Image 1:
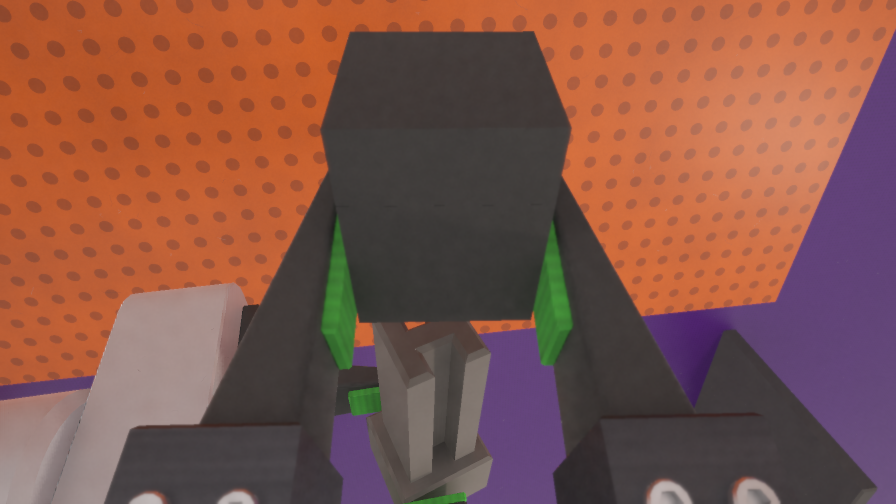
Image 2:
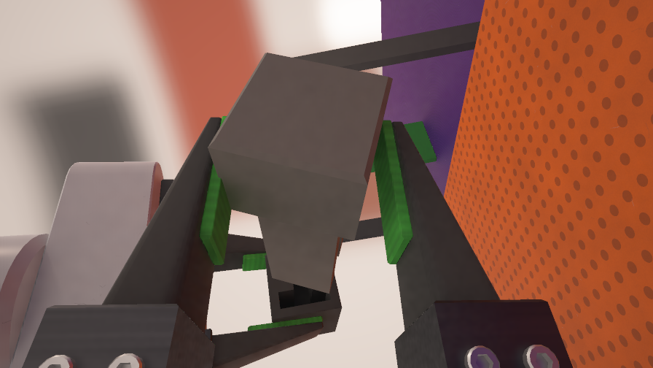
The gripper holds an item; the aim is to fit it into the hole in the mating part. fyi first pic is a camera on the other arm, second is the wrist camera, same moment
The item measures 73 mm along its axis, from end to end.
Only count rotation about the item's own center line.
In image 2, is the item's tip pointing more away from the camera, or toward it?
away
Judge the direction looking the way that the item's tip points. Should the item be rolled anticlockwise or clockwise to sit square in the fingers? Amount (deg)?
16° anticlockwise
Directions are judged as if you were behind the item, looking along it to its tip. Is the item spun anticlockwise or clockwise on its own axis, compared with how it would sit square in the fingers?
clockwise
